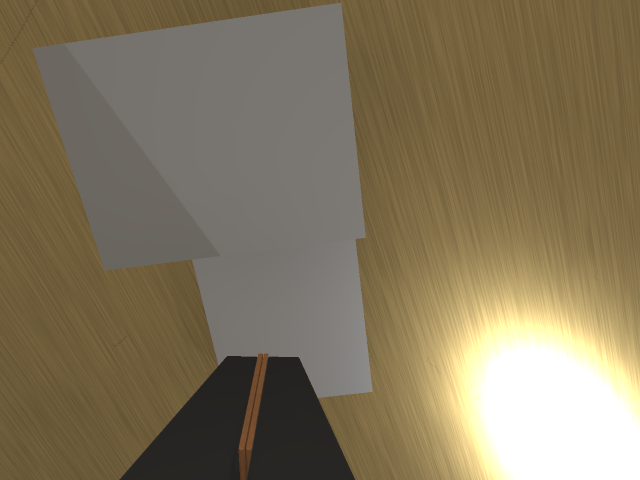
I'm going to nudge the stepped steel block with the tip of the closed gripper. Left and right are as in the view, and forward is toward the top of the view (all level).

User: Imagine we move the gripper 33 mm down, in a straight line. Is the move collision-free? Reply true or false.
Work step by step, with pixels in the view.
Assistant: Path of the gripper's tip: (264, 388) to (277, 310)
Height above the table: 55 mm to 21 mm
Nothing is in the way.
Answer: true

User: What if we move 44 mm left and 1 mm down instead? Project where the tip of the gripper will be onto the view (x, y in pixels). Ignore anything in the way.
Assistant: (58, 387)

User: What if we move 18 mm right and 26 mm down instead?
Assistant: (341, 323)

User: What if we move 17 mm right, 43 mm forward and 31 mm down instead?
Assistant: (341, 156)

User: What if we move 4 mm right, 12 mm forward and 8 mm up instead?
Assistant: (276, 361)
